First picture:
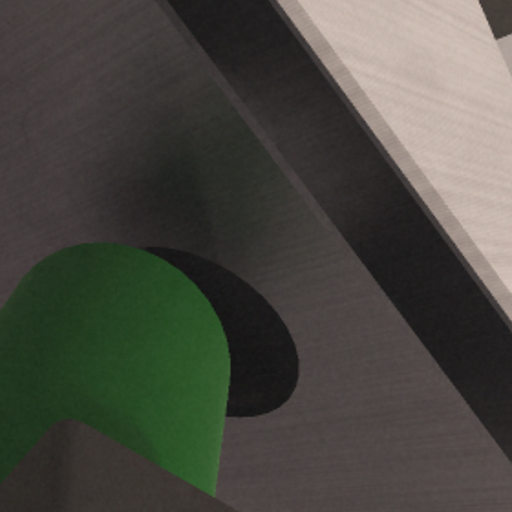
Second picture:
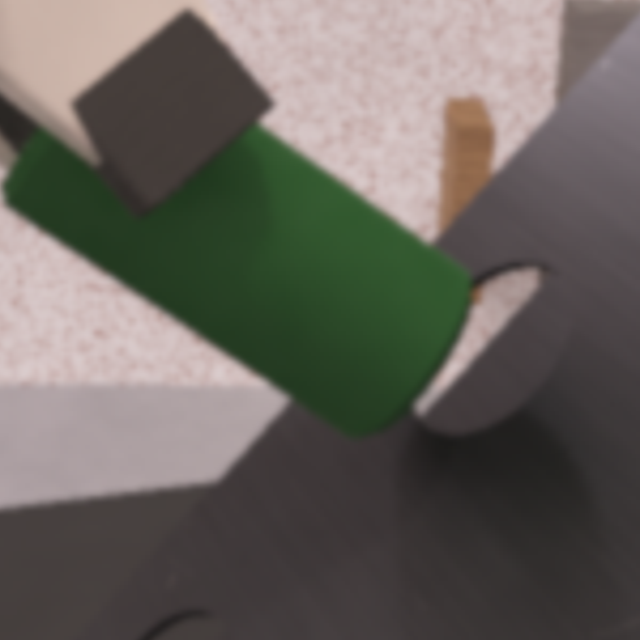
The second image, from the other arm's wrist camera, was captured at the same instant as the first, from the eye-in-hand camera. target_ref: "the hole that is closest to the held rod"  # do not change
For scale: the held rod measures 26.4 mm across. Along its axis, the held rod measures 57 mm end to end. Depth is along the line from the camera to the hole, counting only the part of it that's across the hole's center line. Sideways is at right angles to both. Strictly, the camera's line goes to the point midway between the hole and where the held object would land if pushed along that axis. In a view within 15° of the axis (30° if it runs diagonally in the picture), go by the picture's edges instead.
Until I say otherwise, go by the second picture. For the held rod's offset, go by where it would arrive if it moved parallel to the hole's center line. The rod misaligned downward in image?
Yes
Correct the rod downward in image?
No
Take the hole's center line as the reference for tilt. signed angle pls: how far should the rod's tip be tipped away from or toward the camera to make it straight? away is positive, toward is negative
+21°
